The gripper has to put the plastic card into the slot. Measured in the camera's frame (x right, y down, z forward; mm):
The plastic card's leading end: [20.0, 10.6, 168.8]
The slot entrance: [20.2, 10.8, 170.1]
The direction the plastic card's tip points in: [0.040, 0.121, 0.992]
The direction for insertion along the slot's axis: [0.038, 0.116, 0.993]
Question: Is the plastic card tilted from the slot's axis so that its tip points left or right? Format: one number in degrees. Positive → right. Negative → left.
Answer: 0
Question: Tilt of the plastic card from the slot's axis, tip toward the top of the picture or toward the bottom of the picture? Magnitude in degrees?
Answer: 0 deg
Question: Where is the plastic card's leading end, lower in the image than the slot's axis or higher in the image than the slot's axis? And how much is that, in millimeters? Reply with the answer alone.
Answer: 0.0 mm
